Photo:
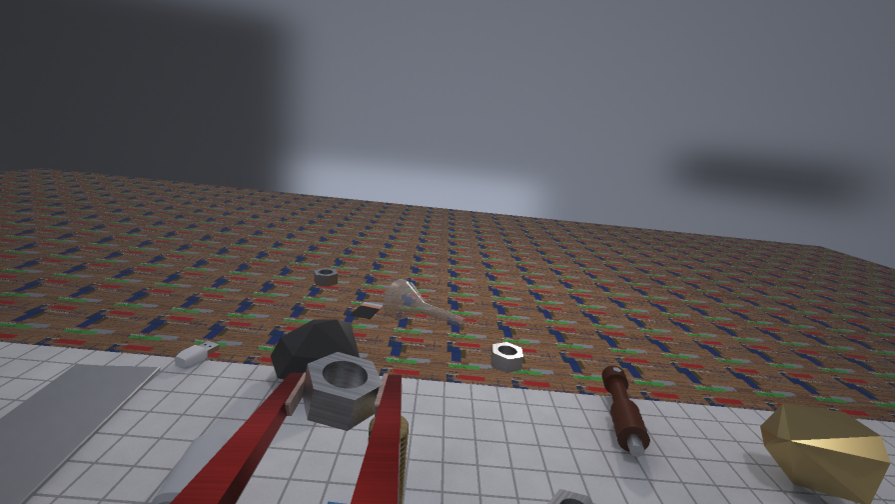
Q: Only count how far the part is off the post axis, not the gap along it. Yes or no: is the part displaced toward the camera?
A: No

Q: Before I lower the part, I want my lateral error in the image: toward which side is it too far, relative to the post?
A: The left.

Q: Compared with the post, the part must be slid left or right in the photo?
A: Right

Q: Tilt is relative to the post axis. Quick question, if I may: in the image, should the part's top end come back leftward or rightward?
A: It should come back 9° leftward.

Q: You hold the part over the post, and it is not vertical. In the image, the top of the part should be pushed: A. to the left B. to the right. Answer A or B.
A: A
